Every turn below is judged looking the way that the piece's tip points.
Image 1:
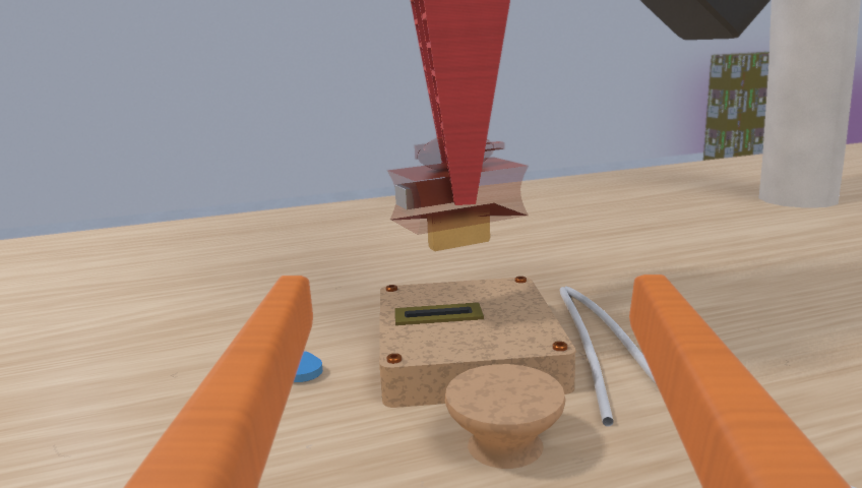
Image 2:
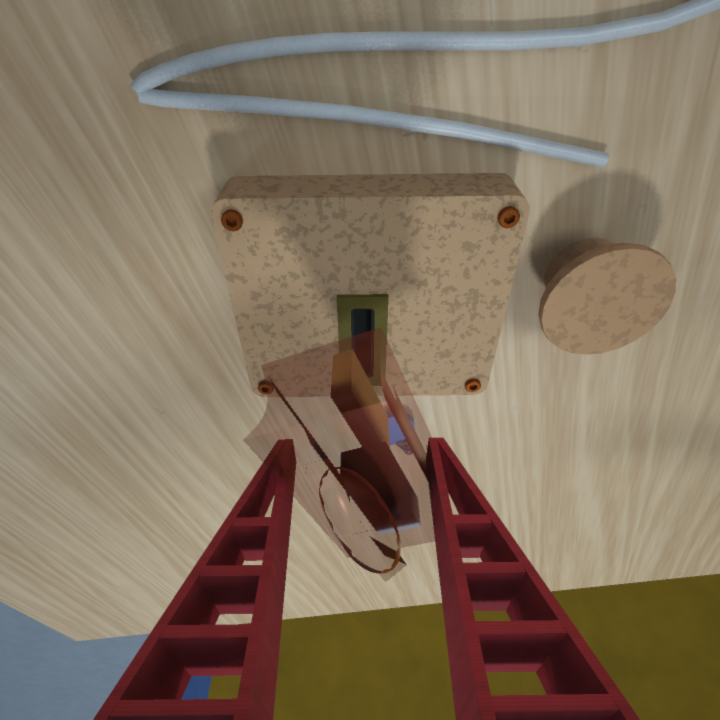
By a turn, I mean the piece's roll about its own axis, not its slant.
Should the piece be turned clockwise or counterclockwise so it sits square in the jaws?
Clockwise
